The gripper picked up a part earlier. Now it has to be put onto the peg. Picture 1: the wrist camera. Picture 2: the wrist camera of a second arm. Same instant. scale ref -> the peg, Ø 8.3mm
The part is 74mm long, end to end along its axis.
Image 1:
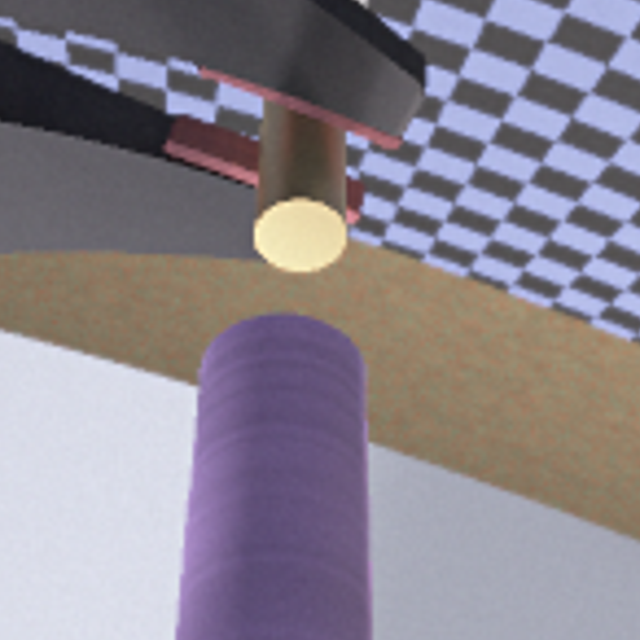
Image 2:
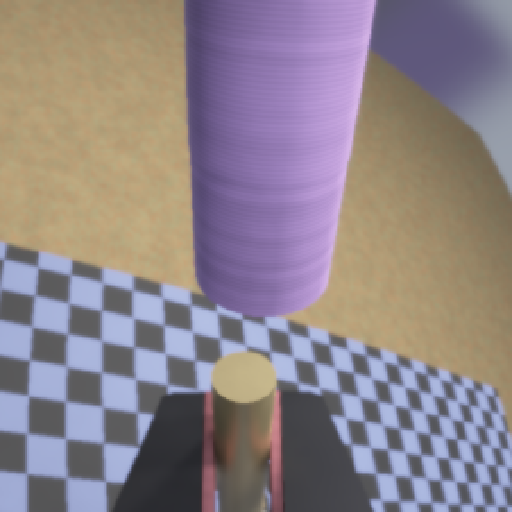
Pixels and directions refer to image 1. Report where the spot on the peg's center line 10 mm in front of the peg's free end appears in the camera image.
[298, 303]
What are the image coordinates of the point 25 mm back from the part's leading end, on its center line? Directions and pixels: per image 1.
[275, 606]
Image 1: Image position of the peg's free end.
[300, 236]
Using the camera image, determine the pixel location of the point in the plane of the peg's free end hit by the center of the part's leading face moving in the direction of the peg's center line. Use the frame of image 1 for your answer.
[287, 246]
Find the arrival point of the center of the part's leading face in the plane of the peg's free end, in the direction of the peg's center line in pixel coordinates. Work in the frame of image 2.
[255, 380]
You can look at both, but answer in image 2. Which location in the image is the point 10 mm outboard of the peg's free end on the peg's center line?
[245, 320]
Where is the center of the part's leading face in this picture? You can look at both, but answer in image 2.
[261, 272]
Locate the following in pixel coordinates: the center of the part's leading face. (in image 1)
[283, 373]
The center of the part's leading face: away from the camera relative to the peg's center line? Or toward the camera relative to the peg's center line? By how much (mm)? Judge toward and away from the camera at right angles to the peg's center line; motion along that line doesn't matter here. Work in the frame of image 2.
Toward, 0.6 mm
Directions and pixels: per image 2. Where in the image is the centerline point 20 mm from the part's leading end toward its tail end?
[273, 91]
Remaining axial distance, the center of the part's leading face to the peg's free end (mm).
17.8 mm
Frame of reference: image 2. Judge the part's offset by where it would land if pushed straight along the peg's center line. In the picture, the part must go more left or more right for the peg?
More left
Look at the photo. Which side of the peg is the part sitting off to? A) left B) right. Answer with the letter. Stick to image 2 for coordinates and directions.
B
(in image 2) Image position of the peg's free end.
[243, 375]
